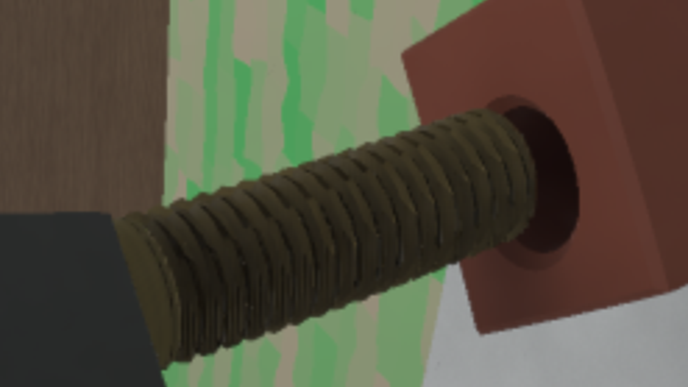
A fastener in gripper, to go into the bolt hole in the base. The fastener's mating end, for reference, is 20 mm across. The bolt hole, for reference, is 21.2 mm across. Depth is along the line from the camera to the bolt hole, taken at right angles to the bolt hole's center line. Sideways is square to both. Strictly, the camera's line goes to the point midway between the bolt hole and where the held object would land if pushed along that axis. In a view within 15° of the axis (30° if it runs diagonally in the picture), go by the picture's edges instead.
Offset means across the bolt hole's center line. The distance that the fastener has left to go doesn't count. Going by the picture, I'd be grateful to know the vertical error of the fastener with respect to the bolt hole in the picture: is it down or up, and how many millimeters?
Up, 2.6 mm

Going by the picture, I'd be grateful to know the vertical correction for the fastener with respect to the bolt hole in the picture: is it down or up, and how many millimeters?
Down, 2.6 mm

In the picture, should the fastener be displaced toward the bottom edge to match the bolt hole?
Yes

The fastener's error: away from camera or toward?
Away from the camera.

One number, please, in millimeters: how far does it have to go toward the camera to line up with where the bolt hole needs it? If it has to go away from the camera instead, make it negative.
+2.5 mm

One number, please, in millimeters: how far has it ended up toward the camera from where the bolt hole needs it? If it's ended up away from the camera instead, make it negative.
-2.5 mm

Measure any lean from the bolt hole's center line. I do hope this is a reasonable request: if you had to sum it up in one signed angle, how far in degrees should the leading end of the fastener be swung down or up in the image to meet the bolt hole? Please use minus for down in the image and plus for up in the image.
-3.5°

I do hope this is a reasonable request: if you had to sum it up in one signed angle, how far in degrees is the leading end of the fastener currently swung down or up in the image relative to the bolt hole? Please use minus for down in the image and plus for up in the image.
+3.5°

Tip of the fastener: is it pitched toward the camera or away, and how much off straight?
Away, 4.0°
